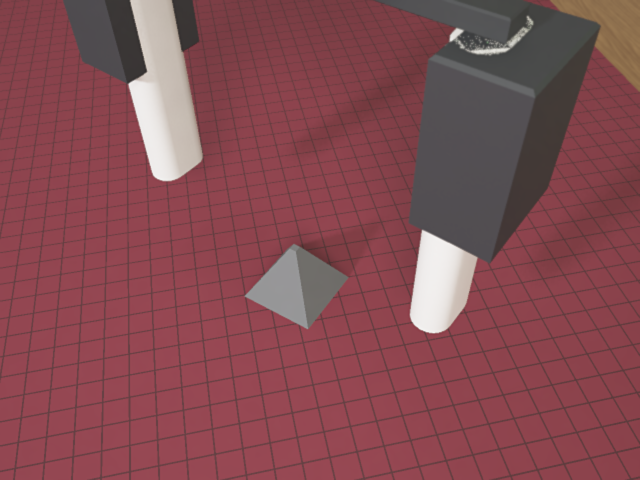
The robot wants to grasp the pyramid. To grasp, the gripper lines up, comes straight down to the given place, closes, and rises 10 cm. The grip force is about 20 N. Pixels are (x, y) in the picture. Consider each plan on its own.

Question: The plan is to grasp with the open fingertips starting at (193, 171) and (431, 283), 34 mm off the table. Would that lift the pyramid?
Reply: No.

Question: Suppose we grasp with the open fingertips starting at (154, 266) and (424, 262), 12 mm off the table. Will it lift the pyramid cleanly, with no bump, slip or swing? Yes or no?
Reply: No
